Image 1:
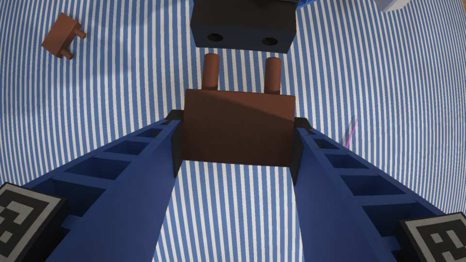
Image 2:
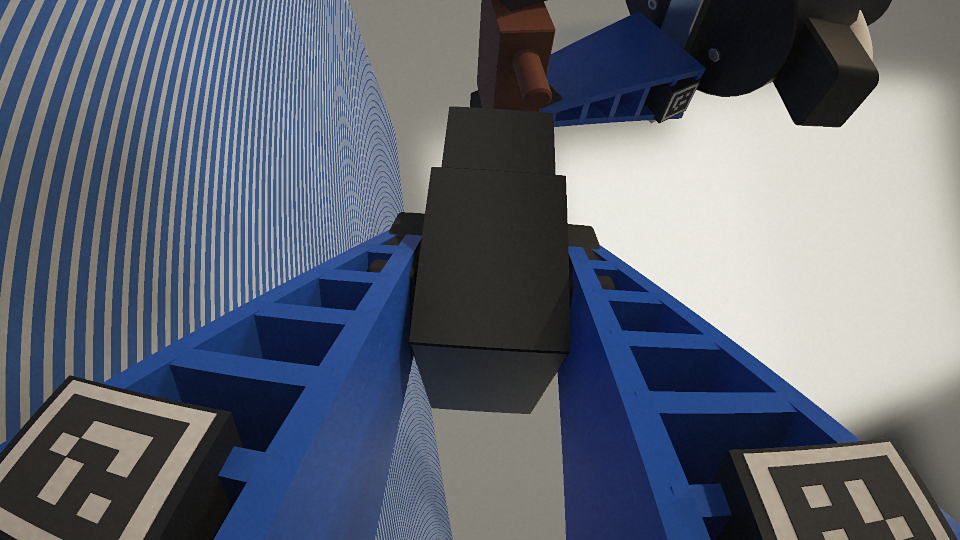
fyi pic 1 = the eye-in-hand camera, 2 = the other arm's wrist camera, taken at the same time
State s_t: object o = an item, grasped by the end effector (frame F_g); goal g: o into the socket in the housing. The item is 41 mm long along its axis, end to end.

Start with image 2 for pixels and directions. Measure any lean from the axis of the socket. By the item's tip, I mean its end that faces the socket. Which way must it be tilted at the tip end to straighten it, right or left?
left
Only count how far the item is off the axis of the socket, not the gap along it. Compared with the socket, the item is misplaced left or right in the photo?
Right
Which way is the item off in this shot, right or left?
It's off to the right.
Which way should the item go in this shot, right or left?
It should go left.
